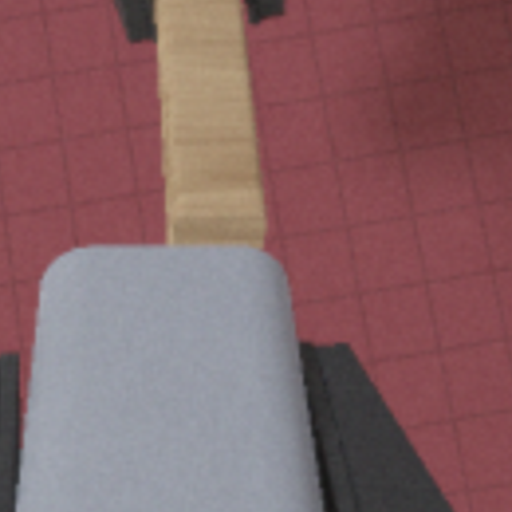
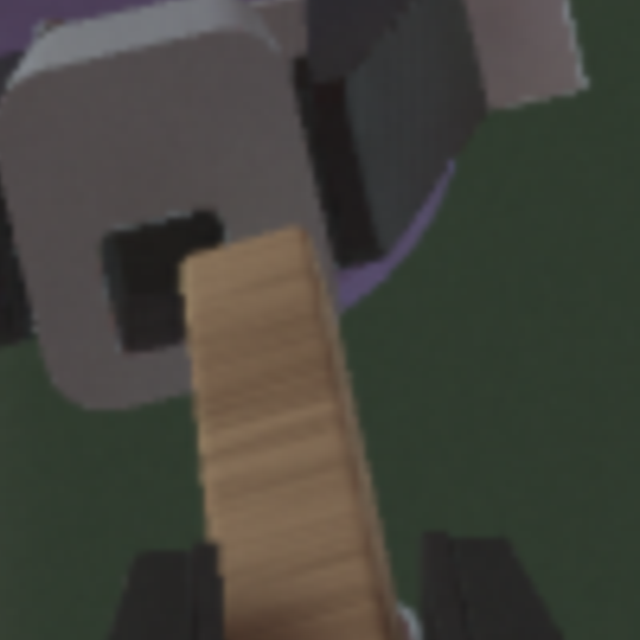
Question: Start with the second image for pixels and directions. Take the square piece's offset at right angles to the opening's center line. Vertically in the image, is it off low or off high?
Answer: High

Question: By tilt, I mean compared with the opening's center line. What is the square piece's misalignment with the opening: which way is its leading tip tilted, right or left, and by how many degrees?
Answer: Left, 2 degrees

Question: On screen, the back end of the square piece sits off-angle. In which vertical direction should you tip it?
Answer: Up

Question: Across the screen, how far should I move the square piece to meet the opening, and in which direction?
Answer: 7.4 mm to the left

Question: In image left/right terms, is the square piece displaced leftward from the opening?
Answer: No

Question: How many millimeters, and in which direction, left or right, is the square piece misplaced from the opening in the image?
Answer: 7.4 mm, right
